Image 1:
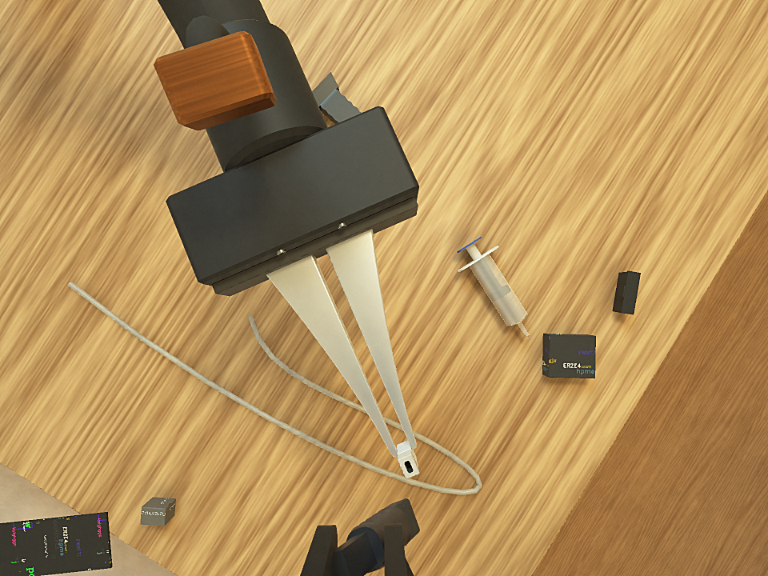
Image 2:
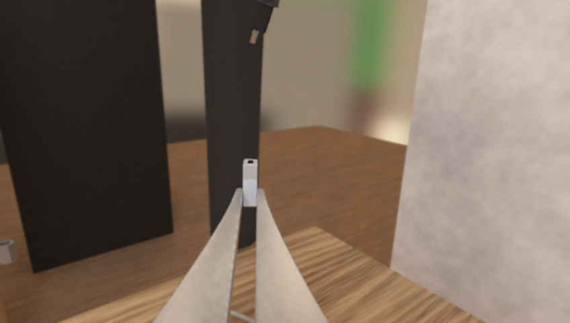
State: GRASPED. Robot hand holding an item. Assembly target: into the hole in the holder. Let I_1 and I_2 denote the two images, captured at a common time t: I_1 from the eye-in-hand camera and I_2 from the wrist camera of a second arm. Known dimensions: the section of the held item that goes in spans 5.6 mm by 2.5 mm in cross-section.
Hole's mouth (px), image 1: (408, 466)
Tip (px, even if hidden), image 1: (410, 513)
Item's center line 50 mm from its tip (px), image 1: (346, 564)
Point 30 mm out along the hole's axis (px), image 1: (412, 492)
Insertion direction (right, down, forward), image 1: [0.00, 0.02, 1.00]
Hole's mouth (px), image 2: (250, 161)
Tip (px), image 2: (252, 41)
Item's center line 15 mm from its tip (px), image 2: (262, 8)
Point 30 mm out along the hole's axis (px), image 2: (251, 104)
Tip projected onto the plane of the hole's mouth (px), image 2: (251, 165)
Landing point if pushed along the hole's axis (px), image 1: (403, 456)
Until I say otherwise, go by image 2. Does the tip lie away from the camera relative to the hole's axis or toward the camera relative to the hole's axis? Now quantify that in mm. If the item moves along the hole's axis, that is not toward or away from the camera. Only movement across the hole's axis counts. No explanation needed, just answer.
Toward, 5.7 mm
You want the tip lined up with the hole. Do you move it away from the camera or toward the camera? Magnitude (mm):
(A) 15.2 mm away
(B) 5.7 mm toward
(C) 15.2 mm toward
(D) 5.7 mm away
D
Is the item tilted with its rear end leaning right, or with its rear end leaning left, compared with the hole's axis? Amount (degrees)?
Right, 17 degrees
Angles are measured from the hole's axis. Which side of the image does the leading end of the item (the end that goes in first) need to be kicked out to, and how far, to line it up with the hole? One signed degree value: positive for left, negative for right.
-17°
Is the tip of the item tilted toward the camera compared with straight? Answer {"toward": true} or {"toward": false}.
{"toward": false}
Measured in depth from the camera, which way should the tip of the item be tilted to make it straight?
Toward the camera
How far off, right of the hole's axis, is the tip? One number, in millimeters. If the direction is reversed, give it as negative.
0.2
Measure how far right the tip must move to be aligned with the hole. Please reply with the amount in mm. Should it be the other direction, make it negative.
-0.2
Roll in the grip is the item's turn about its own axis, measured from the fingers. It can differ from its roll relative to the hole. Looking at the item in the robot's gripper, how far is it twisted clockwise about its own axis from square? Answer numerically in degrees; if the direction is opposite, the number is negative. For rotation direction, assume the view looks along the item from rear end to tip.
-22
